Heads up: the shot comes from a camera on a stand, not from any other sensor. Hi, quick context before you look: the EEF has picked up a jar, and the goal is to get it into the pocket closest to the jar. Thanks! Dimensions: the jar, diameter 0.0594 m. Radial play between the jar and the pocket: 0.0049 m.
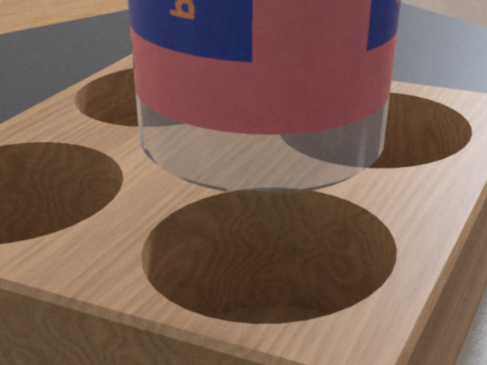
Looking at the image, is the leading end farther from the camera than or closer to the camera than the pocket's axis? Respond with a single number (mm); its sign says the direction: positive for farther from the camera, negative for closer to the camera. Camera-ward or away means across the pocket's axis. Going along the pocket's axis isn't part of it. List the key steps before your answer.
Leading end at x=262, y=141, pocket at x=268, y=246
Gap along the axis ≈ 31.7 mm
Pushed straight in, it lands at x=265, y=250
Its miss has a component of 4.2 px closer to the camera
Scale that way ≈ 1.95 px/mm
Offset = 4.2 / 1.95 = 2.2 mm
So: -2.2

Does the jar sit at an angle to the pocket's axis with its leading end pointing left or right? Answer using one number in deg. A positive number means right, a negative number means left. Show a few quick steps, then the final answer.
Leading end at x=262, y=141
30 mm back along its center line: x=264, y=16
If it were straight, that would be at x=258, y=15
The difference has a component of 5.9 px right
At about 4.49 px/mm, that's 5.9 / 4.49 = 1.3 mm
Its upper end leans asin(1.3 / 30) = 2° that way, so its leading end points left
So: -2

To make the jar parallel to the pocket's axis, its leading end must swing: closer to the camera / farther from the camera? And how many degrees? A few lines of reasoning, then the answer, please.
If it were straight, the jar would be seen about 66° from end-on
It's seen about 66° from end-on
Its upper end leans 66 - 66 = 0°
So: 0°

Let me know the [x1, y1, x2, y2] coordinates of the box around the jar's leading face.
[149, 99, 374, 194]

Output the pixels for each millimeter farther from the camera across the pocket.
1.9

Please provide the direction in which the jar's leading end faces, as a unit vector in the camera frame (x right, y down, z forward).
[-0.03, 0.81, 0.58]
